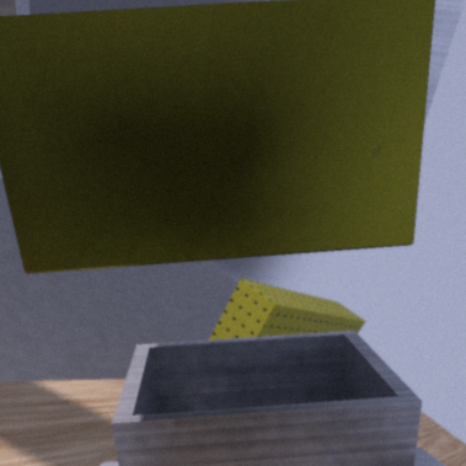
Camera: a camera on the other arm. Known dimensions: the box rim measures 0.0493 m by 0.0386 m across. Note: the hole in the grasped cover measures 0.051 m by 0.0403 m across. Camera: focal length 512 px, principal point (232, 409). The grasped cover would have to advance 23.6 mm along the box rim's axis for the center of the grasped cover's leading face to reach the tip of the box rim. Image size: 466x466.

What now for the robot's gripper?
Shift the grasped cover 6.3 mm right and 3.1 mm closer to the camera. Then slide it straight on.
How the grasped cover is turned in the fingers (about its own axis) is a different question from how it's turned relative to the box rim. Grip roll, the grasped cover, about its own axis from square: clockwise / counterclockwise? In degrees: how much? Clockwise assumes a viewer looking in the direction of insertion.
0°
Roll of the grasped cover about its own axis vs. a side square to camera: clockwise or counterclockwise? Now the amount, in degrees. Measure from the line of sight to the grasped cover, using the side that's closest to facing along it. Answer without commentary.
Counterclockwise, 2°
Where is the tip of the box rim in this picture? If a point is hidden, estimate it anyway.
(255, 368)
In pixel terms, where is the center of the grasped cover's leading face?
(216, 239)
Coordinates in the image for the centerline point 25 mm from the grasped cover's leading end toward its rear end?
(203, 71)
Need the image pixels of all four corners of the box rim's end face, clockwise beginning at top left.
(136, 344), (354, 330), (422, 401), (111, 423)
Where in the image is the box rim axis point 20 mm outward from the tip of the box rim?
(252, 261)
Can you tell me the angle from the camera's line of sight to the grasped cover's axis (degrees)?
83°
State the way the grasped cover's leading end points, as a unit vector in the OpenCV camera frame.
[0.06, 0.90, 0.44]
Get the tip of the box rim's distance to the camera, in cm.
9.9 cm
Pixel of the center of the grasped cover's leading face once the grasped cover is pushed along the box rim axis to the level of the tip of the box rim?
(223, 364)
